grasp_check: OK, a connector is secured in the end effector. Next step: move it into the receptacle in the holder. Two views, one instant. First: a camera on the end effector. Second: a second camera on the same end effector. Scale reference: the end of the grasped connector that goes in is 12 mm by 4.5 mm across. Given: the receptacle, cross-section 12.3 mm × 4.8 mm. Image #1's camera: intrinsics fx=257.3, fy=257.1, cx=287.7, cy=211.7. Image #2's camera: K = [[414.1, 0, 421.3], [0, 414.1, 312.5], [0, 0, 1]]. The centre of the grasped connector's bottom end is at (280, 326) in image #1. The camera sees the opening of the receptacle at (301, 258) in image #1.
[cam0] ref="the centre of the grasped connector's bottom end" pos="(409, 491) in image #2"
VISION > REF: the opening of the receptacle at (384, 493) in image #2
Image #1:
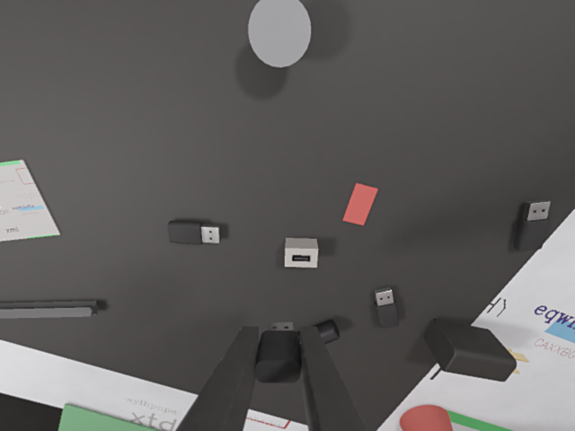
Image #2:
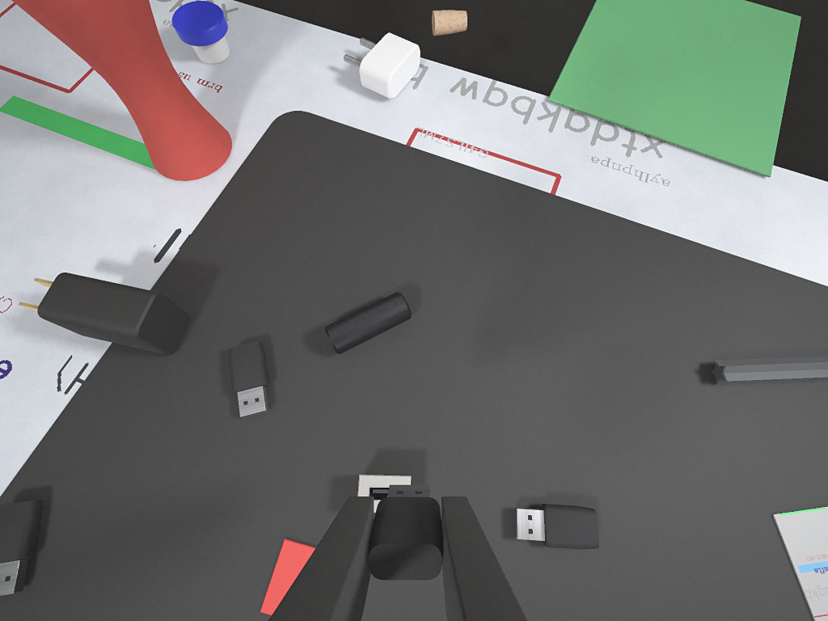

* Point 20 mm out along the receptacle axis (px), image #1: (302, 276)
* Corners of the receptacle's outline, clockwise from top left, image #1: (292, 254), (310, 255), (310, 261), (292, 261)
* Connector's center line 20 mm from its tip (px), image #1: (279, 349)
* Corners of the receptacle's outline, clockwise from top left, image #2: (369, 487), (399, 488), (398, 500), (368, 499)
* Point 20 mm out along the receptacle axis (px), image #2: (380, 495)
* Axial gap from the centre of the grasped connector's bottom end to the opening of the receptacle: 57 mm
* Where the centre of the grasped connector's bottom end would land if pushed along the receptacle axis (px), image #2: (411, 487)
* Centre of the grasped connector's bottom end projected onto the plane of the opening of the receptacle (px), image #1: (284, 261)

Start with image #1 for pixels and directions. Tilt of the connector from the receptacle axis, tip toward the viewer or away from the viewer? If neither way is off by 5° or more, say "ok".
Away

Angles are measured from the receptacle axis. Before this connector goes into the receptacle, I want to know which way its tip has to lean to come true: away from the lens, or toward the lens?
Toward the lens

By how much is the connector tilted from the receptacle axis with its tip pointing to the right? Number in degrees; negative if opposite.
-1

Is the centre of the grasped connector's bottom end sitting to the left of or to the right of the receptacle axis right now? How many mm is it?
11 mm left

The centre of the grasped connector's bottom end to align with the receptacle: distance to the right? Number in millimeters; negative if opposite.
11

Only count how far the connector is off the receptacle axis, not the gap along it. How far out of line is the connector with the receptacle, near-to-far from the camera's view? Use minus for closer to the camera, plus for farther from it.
+2 mm

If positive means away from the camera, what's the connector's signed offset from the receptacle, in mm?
+2 mm

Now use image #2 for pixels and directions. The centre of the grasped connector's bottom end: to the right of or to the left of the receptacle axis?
Right

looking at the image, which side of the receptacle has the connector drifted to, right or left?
right
